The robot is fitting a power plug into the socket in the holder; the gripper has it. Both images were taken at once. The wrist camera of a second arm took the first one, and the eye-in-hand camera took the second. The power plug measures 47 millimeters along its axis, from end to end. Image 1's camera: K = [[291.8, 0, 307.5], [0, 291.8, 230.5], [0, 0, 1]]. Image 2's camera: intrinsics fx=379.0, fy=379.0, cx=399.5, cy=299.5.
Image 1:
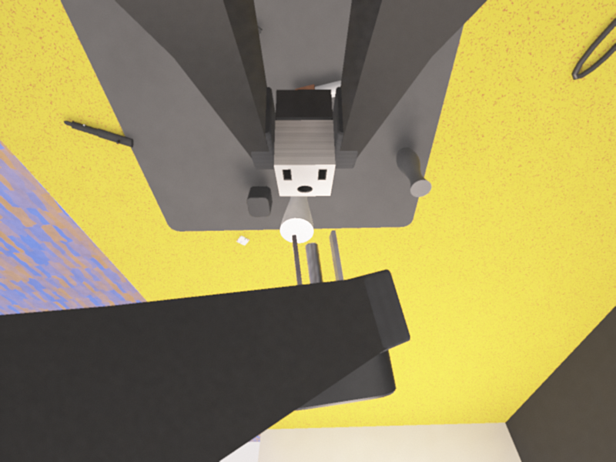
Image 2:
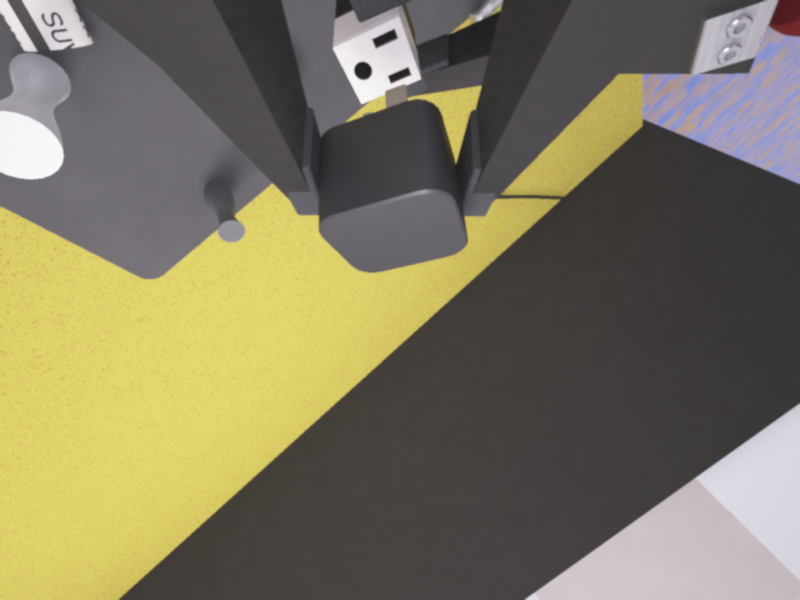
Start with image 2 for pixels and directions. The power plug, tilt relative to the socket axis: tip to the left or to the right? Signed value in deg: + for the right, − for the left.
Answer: -1
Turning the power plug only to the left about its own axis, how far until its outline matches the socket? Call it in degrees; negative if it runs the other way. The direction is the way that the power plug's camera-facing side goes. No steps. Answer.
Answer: 2
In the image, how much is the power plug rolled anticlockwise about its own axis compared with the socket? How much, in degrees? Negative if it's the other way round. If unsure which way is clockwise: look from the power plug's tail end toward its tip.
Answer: -2
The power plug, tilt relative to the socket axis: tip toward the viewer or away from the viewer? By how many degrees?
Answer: 6° toward
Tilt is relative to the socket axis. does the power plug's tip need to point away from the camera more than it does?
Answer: yes
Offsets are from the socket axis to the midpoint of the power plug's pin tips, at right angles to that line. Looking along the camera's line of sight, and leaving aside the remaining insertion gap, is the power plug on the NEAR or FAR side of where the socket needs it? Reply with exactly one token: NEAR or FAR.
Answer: FAR
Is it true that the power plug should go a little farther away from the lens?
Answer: No
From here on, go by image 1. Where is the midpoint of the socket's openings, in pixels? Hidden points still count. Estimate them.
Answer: (304, 182)
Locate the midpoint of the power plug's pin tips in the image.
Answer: (312, 239)
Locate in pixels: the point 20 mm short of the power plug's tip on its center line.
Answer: (320, 297)
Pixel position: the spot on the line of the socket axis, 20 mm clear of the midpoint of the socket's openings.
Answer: (305, 231)
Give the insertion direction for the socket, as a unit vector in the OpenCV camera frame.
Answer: [-0.01, -0.94, 0.34]
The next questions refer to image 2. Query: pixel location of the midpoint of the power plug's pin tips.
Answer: (386, 111)
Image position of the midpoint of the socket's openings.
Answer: (378, 64)
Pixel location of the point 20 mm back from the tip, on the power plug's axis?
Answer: (390, 160)
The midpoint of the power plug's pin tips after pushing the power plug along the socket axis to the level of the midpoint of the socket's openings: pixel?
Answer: (384, 69)
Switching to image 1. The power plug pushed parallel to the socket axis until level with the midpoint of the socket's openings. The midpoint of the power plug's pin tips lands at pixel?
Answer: (311, 180)
